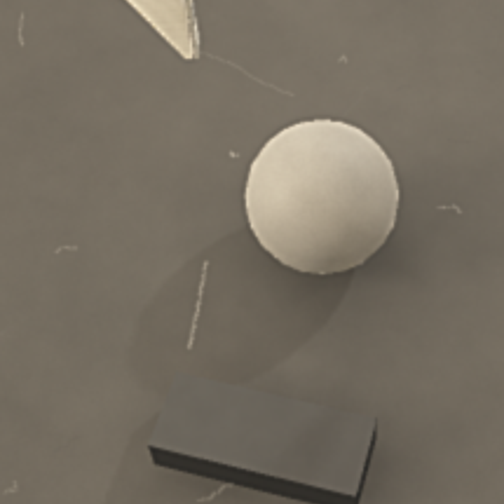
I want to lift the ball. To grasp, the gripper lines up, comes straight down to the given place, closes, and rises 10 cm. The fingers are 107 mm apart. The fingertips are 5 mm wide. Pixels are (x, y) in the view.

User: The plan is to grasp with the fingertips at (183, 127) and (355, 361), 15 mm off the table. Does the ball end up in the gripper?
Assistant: No.
